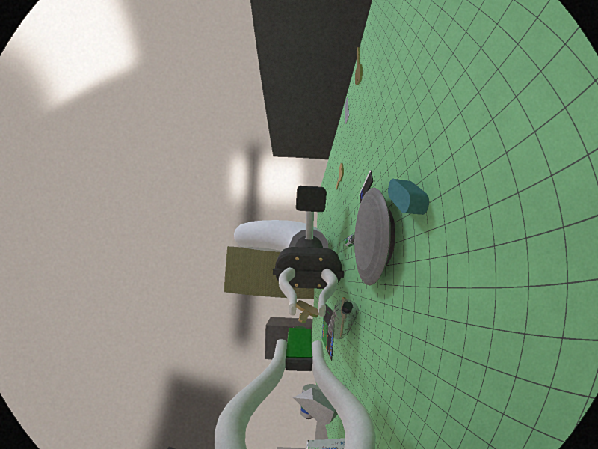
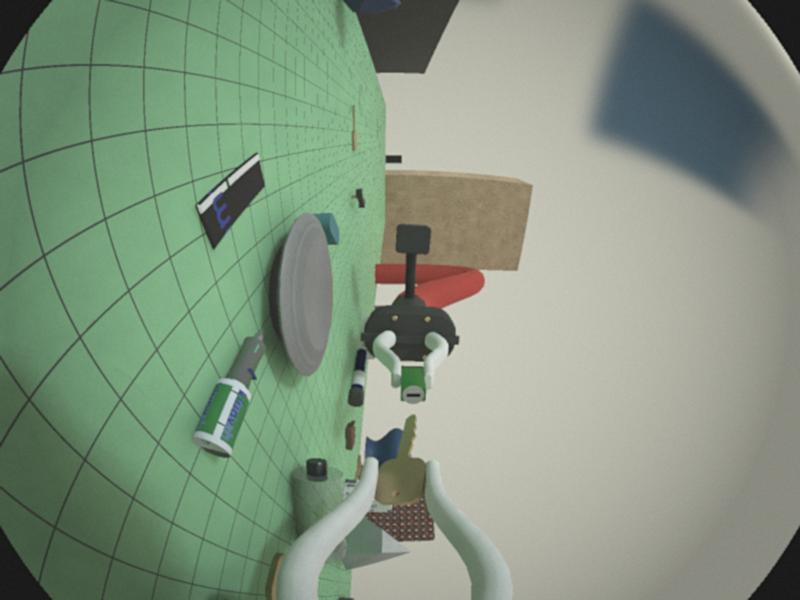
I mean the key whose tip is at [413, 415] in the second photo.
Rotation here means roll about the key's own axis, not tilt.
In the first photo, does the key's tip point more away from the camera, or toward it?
toward

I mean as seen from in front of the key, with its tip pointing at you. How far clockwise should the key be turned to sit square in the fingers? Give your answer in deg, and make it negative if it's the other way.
-25.7

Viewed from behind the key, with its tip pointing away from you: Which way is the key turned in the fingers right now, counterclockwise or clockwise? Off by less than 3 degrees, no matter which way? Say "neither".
counterclockwise
